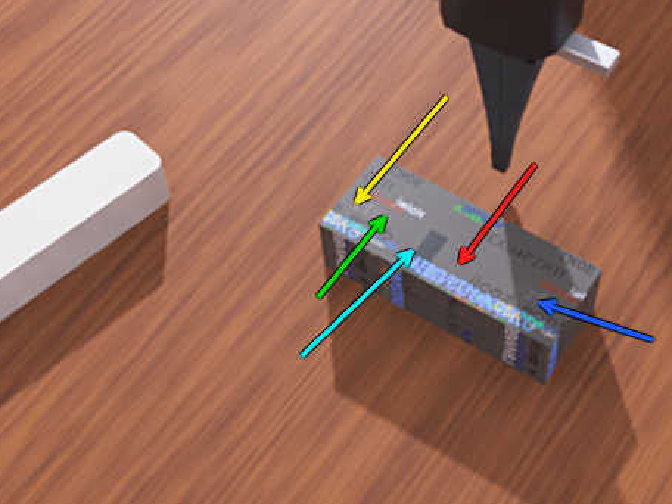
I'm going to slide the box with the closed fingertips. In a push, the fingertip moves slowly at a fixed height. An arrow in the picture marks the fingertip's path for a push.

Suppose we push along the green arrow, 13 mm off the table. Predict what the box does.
It slides, and turns clockwise by about 20° (seen from above).
